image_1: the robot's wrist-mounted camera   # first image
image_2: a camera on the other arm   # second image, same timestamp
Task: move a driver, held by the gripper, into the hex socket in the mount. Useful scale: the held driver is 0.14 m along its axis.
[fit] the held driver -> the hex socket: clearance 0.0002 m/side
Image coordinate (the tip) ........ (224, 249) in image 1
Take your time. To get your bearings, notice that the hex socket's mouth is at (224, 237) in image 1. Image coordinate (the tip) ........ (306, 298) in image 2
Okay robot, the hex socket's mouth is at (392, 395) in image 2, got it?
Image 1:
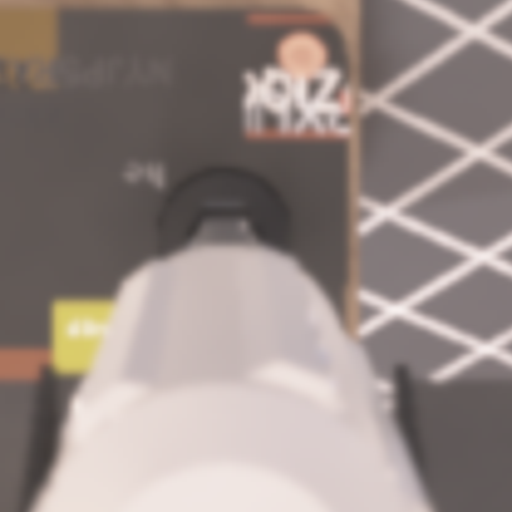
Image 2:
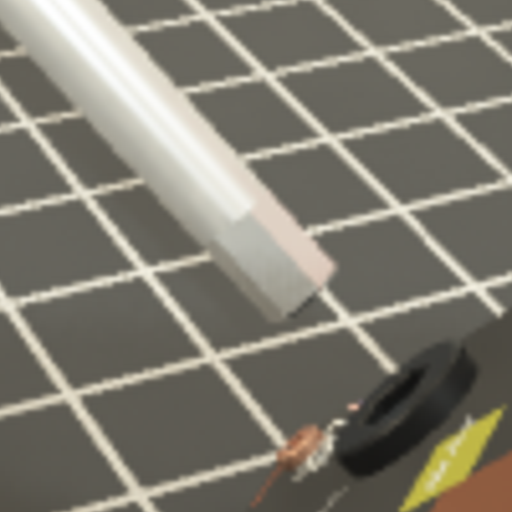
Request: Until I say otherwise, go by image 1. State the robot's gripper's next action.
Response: It's lined up and straight, so slide it straight in.
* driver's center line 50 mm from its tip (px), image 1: (224, 313)
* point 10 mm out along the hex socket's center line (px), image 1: (224, 246)
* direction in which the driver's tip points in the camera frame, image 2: [0.66, 0.74, 0.07]
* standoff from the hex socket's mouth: 12.2 mm
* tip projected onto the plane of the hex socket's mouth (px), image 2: (393, 395)
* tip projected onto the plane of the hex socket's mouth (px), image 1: (224, 238)
